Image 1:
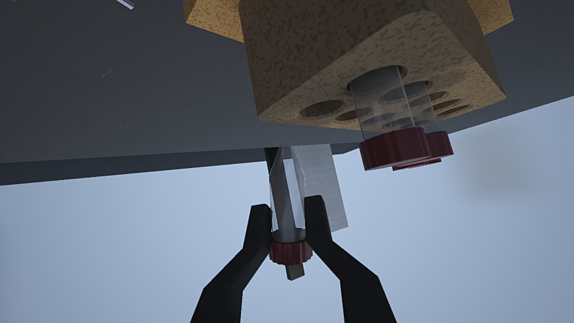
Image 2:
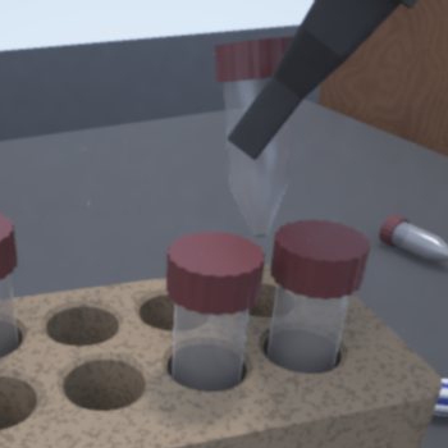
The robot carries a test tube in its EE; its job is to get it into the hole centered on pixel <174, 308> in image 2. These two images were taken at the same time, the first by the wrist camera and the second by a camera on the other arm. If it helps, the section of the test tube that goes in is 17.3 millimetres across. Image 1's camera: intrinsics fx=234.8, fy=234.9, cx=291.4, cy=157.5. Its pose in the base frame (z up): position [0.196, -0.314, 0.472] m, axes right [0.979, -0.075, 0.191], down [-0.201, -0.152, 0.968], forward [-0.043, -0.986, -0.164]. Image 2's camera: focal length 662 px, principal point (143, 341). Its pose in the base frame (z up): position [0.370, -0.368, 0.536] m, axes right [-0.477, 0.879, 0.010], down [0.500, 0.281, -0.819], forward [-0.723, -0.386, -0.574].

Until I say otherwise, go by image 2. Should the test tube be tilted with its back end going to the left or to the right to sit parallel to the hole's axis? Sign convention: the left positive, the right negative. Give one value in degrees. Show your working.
Tip at (260, 235)
50 mm back along its center line: (254, 60)
If it were straight, that would be at (281, 63)
The difference has a component of 26.2 px to the left
At about 3.71 px/mm, that's 26.2 / 3.71 = 7.1 mm
Its back end leans asin(7.1 / 50) = 8° that way, so its tip points to the right
Final answer: -8
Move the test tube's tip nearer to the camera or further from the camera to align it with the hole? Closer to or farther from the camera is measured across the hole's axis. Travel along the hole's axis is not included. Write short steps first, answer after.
Image 2: tip at (260, 235), hole at (174, 308)
Image 1: tip at (285, 143), hole at (354, 116)
Let g be the gap along the axis, d the offset away from image 2's camera, and s the offset to the right in image 2
s ≈ 23.2 mm
In image 2 it looks 23.4 mm out along the axis: 0.85 g + 0.53 d - 0.04 s = 23.4
In image 1 it looks -33.9 mm across the axis (right is positive): -0.99 d - 0.11 s = -33.9
Solving: g = 8.9 mm, d = 31.7 mm
Final answer: nearer
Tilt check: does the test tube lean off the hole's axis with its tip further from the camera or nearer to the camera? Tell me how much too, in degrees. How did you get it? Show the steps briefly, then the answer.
If it were straight, the test tube would be seen about 65° from end-on
It's seen about 77° from end-on
Its back end leans 77 - 65 = 12° further from the camera, so its tip points nearer to the camera
Final answer: nearer, 12°
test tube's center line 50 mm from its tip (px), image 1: (290, 244)
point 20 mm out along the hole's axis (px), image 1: (363, 153)
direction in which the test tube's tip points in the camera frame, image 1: [-0.05, -1.00, -0.05]
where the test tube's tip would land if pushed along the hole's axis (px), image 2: (257, 261)
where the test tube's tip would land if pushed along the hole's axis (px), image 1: (281, 125)
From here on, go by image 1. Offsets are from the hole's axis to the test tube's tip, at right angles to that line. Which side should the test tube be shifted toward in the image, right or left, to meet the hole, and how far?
Right, 36.5 mm
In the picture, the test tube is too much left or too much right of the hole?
Too much left
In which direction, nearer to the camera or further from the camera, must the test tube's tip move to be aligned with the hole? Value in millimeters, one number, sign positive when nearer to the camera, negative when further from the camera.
-14.5
